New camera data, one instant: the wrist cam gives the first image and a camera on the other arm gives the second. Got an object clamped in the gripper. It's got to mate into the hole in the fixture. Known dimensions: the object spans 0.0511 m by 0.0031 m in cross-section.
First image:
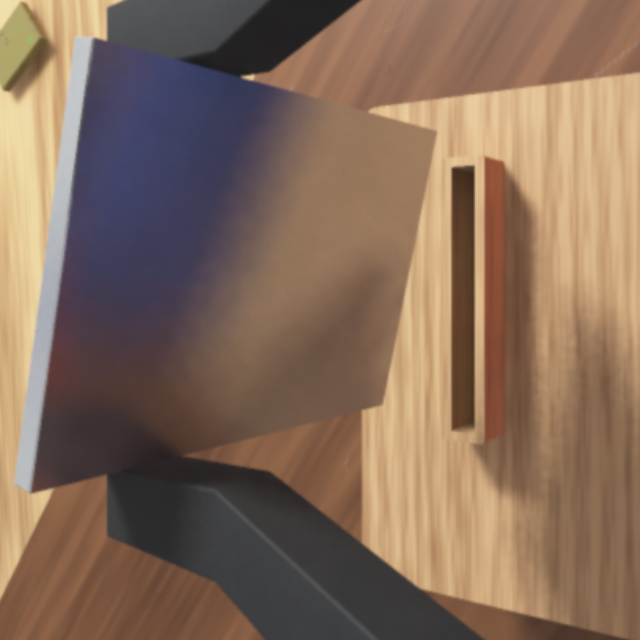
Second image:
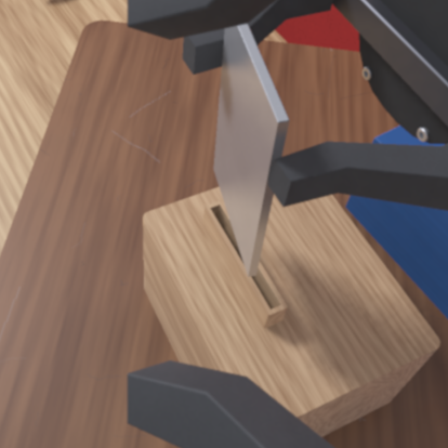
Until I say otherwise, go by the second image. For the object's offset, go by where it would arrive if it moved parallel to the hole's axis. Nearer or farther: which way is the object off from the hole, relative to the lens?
Farther
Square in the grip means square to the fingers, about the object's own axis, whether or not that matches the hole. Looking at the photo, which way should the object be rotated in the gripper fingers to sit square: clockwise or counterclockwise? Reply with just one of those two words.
counterclockwise
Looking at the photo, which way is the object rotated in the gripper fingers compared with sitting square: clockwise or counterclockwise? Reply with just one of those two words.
clockwise
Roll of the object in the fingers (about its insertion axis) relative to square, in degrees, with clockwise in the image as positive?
12°
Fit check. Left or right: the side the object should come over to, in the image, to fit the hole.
Right
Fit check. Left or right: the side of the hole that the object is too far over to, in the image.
Left
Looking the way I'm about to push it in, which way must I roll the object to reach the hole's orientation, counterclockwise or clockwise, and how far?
Counterclockwise, 12°.
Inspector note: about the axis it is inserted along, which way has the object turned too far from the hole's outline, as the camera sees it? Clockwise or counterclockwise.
clockwise
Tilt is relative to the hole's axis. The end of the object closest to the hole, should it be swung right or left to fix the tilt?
It should be swung left.
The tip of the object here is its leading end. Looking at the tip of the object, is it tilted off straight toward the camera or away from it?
Away
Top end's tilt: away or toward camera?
toward
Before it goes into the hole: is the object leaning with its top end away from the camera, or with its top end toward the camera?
toward
